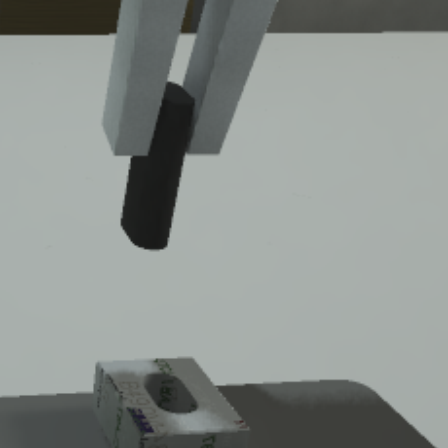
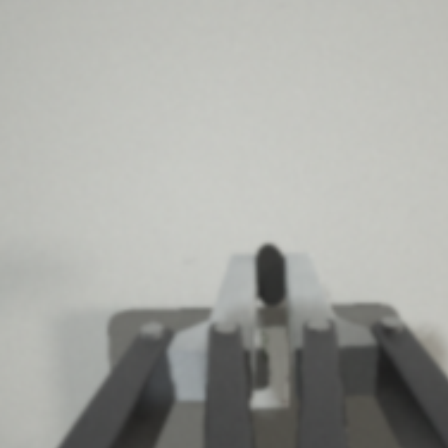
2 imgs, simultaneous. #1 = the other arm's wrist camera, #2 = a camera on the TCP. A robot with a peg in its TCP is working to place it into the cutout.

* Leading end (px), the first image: (143, 233)
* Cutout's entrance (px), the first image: (169, 392)
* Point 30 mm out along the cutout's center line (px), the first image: (188, 253)
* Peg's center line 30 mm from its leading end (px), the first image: (166, 105)
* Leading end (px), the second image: (268, 267)
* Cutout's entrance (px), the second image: (258, 369)
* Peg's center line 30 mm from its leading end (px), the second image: (271, 276)
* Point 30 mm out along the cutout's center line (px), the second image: (257, 385)
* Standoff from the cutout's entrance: 20 mm
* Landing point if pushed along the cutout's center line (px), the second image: (268, 268)
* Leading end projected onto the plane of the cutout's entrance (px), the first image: (134, 313)
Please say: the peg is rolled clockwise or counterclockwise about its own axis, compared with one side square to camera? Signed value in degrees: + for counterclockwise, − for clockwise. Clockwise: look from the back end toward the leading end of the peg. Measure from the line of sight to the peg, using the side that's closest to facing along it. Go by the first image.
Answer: 21.7
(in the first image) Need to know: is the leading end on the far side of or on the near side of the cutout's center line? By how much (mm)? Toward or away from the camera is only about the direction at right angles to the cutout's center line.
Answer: Far side, 38 mm
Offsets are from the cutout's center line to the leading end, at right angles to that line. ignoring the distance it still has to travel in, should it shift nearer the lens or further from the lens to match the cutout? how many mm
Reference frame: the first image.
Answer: nearer the lens, 38 mm
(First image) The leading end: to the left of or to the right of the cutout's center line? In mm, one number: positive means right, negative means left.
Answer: -10
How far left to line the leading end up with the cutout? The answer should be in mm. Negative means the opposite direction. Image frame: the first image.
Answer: -10
